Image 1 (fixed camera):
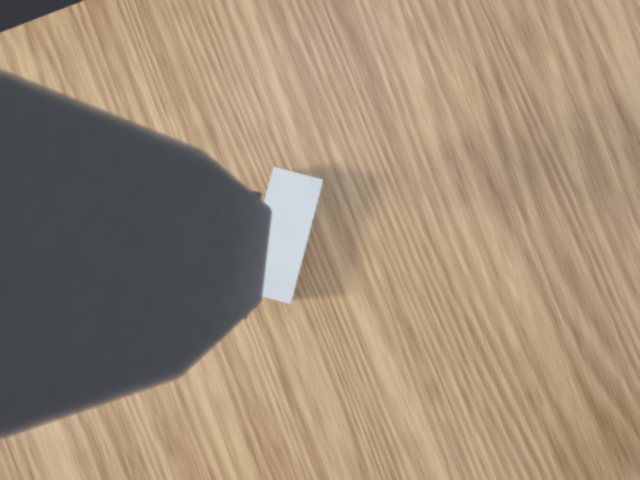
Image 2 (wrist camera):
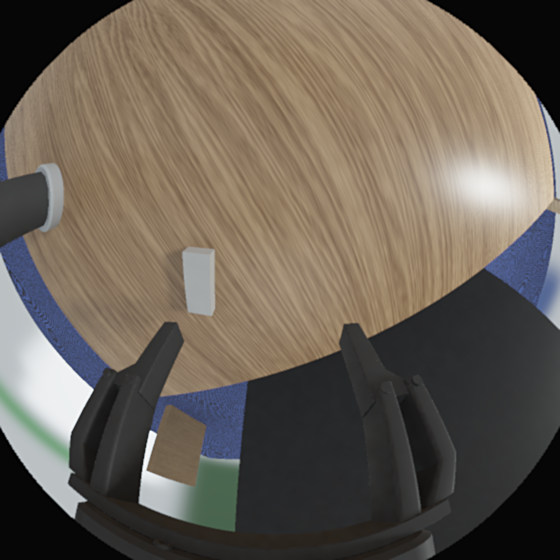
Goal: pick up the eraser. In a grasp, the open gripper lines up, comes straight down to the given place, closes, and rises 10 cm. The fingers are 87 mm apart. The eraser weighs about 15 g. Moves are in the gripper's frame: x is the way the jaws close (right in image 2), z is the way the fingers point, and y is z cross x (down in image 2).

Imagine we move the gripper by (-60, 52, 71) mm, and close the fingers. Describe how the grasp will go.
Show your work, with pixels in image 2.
Open fingertips: (170, 320) and (250, 324)
Their height above the table: 7 mm
Way in: clear.
Between the pads: nothing. They close 7 mm to the side of it.
Answer: The fingers miss it, and close on air.
